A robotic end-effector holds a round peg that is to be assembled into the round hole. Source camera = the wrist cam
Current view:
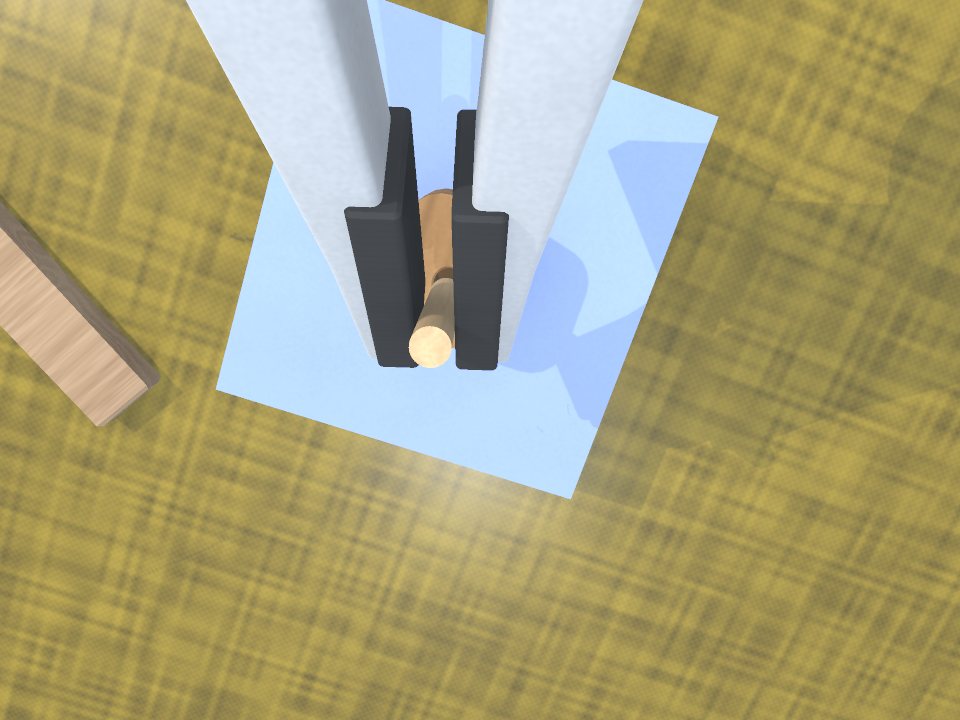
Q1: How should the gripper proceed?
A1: It's lined up and straight, so slide it straight in.
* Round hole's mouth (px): (449, 284)
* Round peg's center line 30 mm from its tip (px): (433, 334)
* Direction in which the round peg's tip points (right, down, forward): [0.01, -0.25, 0.97]
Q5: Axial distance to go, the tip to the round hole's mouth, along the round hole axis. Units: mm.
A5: Can't tell exactly from nearly end-on: probably 0 to 15 mm. A look from the side would settle it.
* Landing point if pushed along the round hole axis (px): (448, 284)
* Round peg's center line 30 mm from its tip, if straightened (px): (433, 334)
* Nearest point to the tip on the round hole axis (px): (446, 293)
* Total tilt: 0°
